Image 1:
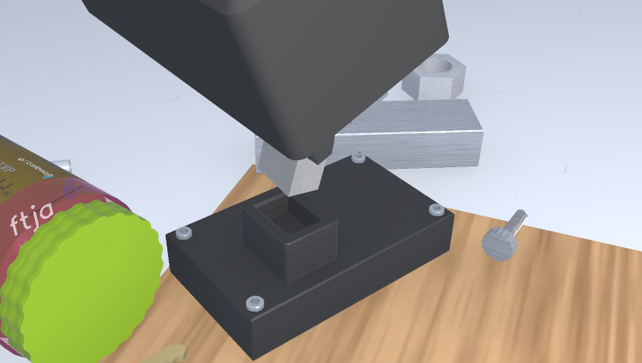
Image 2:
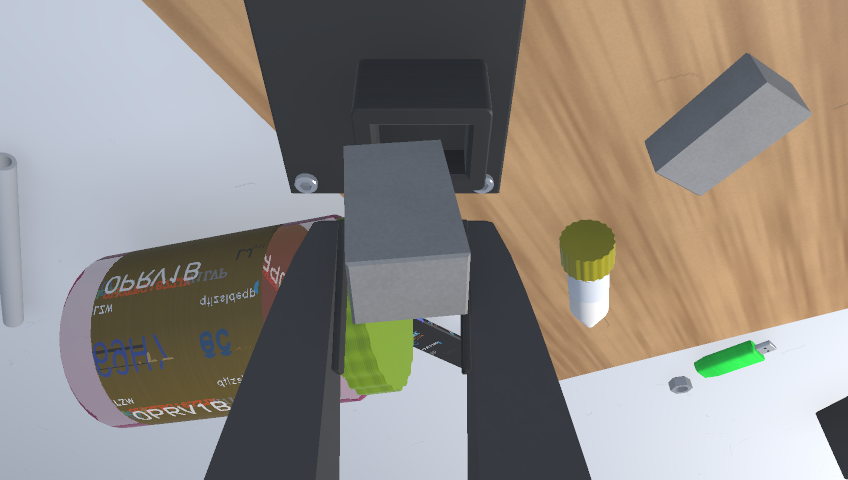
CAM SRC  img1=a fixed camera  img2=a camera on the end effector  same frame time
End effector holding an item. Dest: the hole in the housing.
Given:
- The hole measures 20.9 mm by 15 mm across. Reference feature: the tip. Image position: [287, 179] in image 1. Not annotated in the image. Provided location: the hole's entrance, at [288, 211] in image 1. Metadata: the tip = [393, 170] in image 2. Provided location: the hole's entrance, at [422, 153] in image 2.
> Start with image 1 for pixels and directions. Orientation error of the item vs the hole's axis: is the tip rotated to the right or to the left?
Left
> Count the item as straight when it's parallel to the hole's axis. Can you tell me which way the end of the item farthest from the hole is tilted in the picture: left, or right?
Right
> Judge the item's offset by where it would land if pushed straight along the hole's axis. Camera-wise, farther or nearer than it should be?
Farther
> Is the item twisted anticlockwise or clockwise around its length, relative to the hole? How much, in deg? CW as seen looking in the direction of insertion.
0.0°
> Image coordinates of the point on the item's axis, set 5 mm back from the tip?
[290, 168]
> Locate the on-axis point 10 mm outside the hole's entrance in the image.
[288, 190]
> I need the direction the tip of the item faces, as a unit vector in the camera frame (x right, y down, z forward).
[-0.24, 0.82, 0.53]
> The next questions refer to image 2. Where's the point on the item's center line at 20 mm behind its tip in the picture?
[401, 227]
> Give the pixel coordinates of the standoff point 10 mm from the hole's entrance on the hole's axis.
[421, 184]
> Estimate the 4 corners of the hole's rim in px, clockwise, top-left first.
[374, 127], [469, 127], [465, 177], [378, 177]
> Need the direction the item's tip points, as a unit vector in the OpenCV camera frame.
[-0.11, -0.63, 0.77]
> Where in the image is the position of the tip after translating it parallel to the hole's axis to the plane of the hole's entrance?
[395, 140]
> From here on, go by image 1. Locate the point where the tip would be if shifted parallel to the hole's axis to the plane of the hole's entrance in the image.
[287, 200]
